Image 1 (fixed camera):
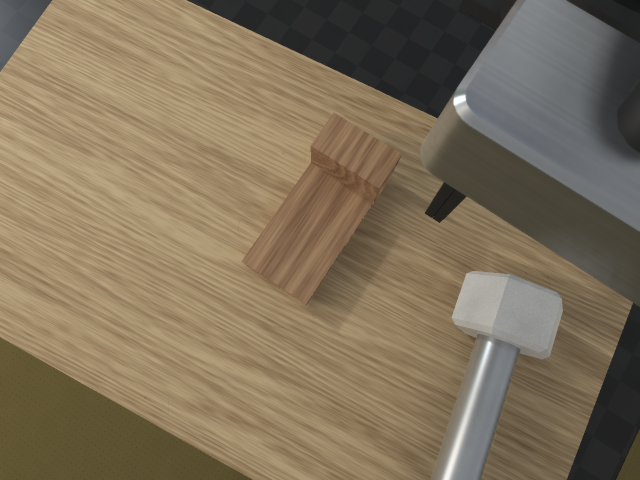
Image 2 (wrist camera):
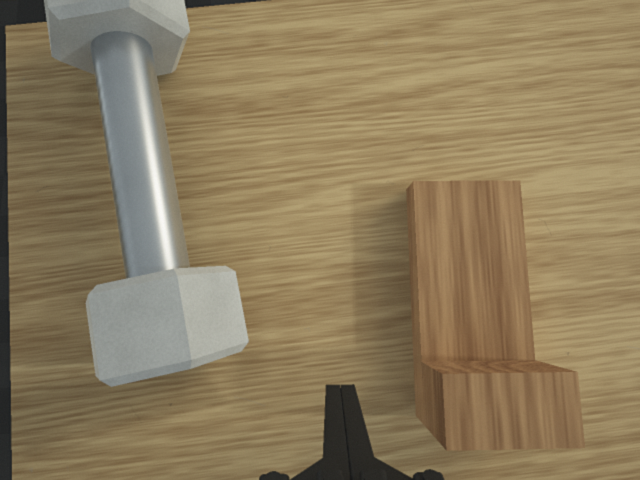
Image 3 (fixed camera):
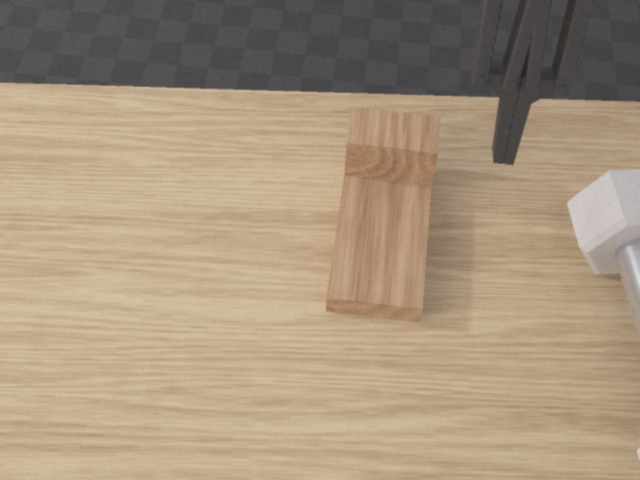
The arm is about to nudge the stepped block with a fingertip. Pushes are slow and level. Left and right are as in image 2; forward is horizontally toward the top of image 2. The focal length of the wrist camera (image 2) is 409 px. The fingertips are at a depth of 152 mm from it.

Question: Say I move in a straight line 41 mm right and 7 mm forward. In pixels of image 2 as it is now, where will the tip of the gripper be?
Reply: (448, 385)

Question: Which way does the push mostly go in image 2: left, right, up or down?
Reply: right

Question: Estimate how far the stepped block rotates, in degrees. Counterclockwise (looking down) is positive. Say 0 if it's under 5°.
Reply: 8

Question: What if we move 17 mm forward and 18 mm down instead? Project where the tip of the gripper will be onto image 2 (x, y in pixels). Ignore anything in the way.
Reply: (336, 351)
